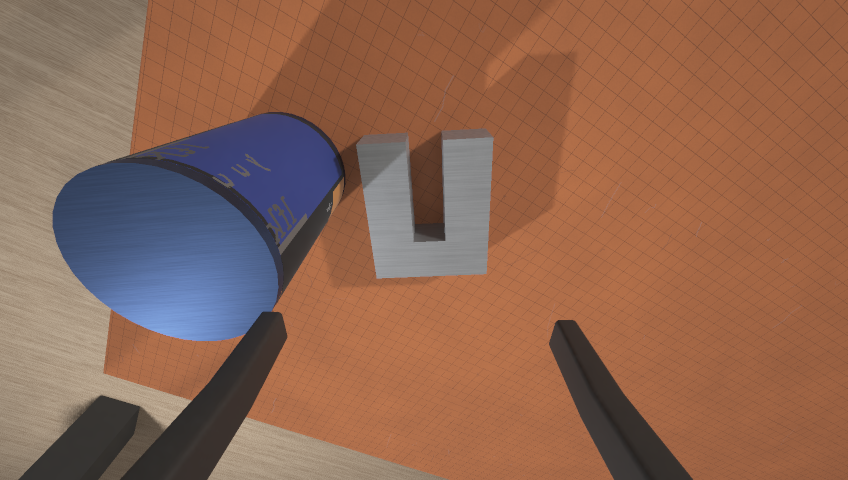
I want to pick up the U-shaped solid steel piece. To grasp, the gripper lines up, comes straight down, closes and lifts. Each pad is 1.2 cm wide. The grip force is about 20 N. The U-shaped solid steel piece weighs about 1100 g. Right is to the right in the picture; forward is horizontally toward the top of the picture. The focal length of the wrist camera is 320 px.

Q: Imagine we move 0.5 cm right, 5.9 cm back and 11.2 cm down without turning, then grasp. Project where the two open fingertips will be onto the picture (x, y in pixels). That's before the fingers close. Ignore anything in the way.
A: (367, 275) and (491, 279)

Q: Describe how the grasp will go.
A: The fingers miss it, and close on air.
